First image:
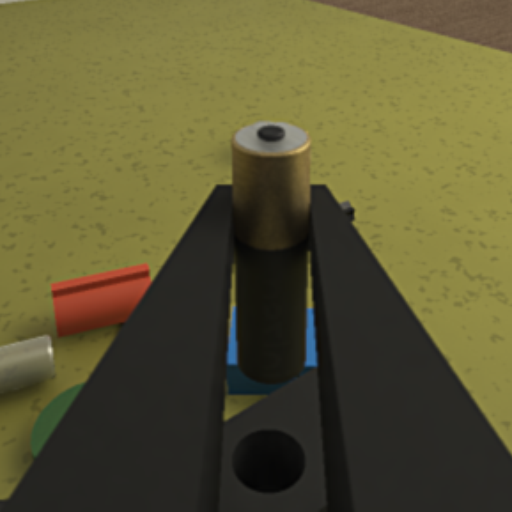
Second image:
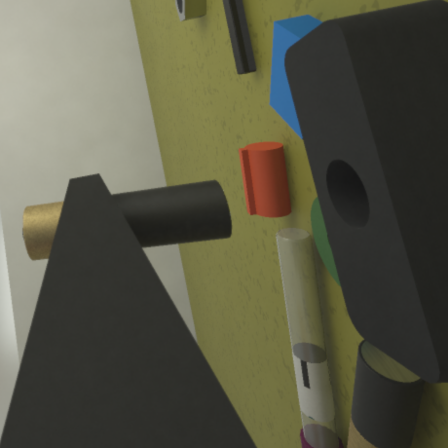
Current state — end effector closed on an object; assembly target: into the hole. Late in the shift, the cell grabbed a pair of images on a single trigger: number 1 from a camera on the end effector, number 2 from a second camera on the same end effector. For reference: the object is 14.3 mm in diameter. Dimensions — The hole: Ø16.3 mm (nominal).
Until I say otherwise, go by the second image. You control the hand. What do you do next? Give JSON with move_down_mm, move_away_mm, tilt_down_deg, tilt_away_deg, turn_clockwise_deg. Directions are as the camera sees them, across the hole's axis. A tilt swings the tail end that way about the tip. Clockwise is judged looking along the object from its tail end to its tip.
{"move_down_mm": 0.1, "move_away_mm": 0.6, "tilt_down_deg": 0, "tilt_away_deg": 0, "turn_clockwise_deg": 0}
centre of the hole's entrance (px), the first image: (268, 459)
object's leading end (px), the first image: (271, 359)
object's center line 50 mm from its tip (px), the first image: (271, 136)
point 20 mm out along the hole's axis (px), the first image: (268, 388)
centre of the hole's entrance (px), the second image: (346, 193)
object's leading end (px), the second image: (222, 208)
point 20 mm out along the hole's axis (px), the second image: (255, 204)
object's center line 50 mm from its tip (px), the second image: (29, 232)
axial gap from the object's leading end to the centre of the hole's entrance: 27.8 mm
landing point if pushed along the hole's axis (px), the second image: (347, 192)
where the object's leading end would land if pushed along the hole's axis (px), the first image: (271, 461)
